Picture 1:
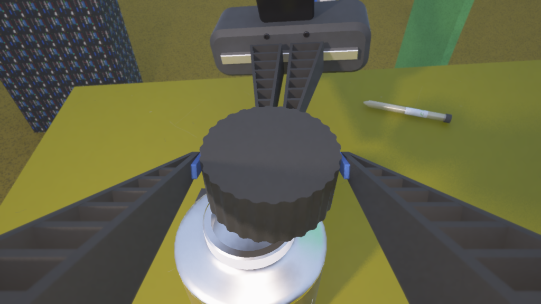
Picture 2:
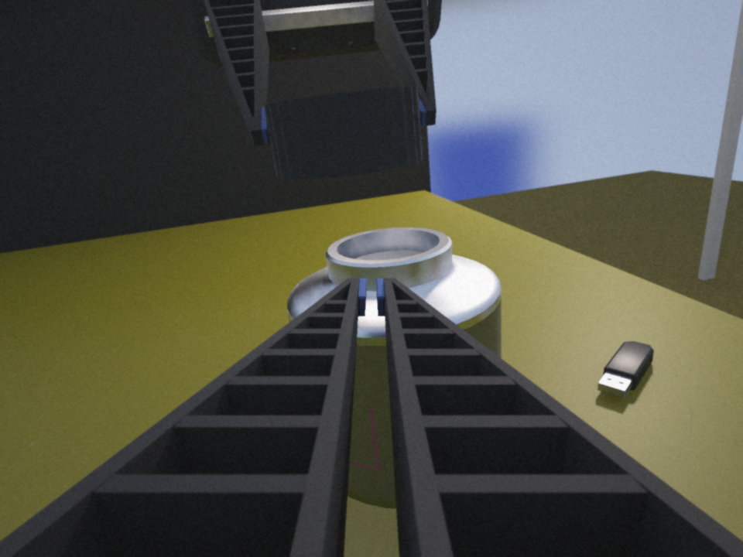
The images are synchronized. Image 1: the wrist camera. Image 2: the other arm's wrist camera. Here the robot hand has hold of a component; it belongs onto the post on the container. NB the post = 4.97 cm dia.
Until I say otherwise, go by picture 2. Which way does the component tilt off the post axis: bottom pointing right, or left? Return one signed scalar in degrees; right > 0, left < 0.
1
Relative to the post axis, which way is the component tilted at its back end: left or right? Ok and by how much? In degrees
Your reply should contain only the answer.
1° left
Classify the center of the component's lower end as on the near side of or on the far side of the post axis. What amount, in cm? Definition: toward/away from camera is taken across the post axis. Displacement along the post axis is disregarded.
0.54 cm to the far side
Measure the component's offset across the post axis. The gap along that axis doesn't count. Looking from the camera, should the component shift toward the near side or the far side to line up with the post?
Near side
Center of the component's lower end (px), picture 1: [270, 187]
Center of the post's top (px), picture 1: [249, 215]
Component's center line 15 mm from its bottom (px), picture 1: [270, 164]
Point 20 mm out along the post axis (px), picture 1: [247, 191]
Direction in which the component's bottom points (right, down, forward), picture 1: [-0.01, 0.72, 0.69]
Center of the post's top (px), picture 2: [387, 243]
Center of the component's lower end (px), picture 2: [349, 166]
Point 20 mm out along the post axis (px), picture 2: [382, 192]
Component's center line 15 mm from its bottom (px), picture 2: [344, 125]
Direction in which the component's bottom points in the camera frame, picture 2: [0.11, 0.93, 0.34]
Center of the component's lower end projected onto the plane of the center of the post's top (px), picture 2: [358, 242]
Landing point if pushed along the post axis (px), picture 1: [270, 226]
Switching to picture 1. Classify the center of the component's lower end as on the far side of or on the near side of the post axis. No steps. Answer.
Near side
